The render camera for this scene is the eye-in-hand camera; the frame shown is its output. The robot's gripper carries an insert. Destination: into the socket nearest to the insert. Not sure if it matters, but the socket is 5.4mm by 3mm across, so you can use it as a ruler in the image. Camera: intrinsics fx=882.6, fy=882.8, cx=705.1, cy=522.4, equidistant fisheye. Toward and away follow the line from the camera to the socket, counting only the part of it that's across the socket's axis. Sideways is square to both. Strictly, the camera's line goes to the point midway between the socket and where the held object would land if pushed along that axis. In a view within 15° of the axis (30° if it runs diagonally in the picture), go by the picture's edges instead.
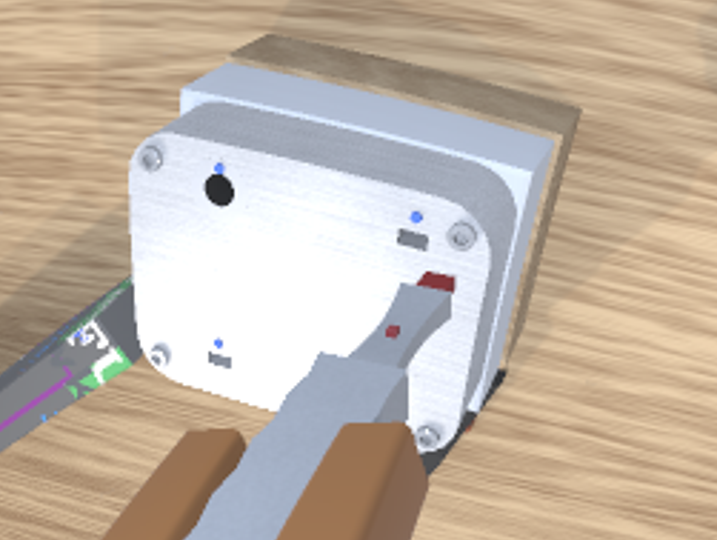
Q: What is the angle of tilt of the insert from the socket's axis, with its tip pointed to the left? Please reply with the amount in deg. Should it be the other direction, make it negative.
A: -2
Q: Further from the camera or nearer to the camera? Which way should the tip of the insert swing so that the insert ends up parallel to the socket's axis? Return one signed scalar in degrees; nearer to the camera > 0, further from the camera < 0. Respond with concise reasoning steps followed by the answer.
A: Tip at [441, 280]
50 mm back along its center line: [281, 508]
If it were straight, that would be at [300, 507]
The difference has a component of 11.4 px further from the camera
At about 5.82 px/mm, that's 11.4 / 5.82 = 2.0 mm
Its back end leans asin(2.0 / 50) = 2° that way, so its tip points nearer to the camera
=> -2
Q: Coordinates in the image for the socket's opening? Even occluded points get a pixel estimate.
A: [412, 239]
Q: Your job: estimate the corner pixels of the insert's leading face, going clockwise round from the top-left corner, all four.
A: [426, 270], [455, 276], [455, 289], [426, 284]
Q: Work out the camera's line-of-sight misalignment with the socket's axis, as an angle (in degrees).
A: 33 degrees
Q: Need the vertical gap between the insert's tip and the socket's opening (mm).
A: 14.3 mm
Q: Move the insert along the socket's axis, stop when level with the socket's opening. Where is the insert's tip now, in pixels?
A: [469, 239]
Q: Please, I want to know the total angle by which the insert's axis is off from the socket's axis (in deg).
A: 3 degrees
